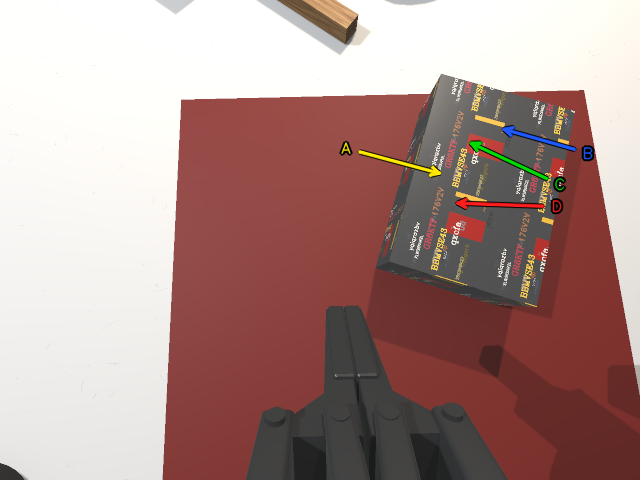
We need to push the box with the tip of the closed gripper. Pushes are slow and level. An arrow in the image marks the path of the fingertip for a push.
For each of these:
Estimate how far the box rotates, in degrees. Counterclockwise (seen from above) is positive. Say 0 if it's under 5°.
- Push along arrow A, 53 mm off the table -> 0
